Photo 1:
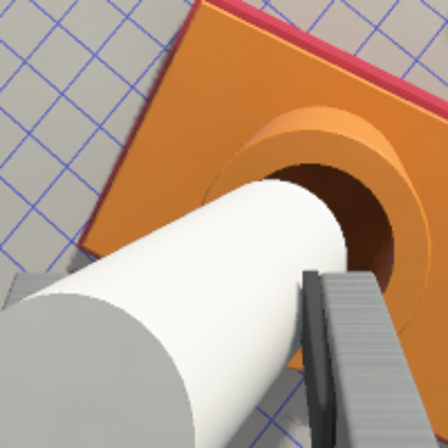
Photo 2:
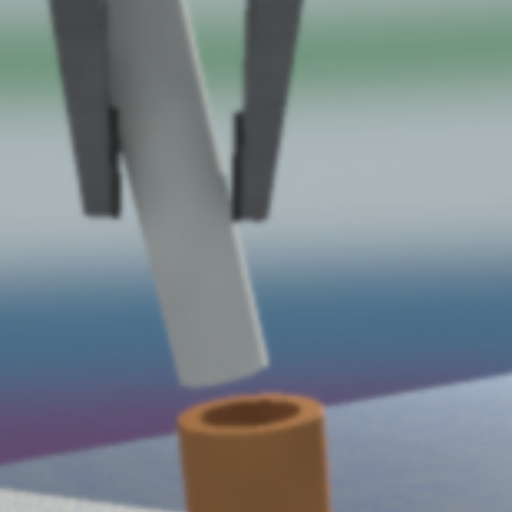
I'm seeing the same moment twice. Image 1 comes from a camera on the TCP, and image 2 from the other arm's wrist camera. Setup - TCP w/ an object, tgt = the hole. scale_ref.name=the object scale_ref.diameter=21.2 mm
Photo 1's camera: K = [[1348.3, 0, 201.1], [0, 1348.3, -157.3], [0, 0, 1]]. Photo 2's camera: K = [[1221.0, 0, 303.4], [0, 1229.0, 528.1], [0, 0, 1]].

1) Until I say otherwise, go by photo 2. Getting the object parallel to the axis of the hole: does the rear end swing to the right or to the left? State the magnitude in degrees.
right, 7.9 deg
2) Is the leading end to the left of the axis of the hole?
yes
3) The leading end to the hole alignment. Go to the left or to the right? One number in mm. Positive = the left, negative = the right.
-5
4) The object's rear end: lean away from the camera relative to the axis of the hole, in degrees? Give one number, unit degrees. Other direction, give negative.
-0.7
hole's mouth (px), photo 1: [311, 248]
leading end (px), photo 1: [272, 256]
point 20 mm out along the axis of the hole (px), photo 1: [307, 270]
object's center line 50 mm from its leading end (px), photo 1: [184, 330]
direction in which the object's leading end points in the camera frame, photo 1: [0.24, 0.14, 0.96]
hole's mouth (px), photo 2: [250, 413]
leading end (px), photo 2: [223, 371]
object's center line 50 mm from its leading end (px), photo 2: [171, 155]
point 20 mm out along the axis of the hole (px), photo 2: [242, 330]
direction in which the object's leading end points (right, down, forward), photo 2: [0.21, 0.91, 0.36]
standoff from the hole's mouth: 10 mm
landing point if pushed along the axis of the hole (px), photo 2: [228, 415]
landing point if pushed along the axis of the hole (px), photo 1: [276, 245]
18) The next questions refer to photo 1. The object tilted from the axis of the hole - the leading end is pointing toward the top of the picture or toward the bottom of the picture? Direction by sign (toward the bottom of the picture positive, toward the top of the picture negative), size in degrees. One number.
-0.5
